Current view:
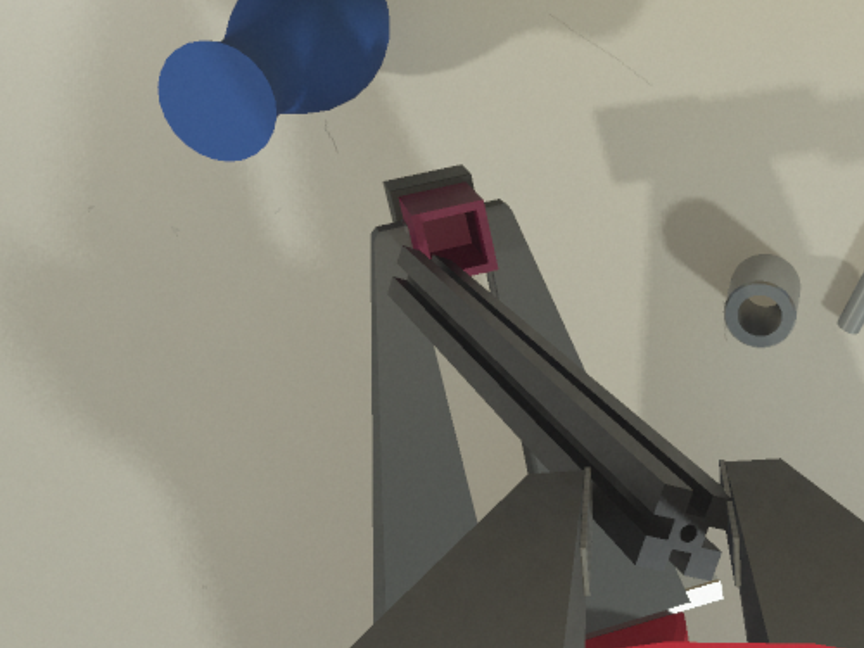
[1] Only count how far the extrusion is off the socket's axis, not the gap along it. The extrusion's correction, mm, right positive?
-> 8.4 mm
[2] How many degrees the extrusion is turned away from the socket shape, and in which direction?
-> 31° clockwise
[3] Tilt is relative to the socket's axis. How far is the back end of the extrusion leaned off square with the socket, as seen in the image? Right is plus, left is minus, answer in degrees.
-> 5°
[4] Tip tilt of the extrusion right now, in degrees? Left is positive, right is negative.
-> +5°
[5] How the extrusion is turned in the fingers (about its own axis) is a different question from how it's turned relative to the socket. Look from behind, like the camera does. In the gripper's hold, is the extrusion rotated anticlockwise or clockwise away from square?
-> It's rotated clockwise by 24 degrees.
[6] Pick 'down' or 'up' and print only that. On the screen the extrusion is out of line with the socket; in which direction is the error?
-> down
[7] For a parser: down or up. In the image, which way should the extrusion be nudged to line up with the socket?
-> up
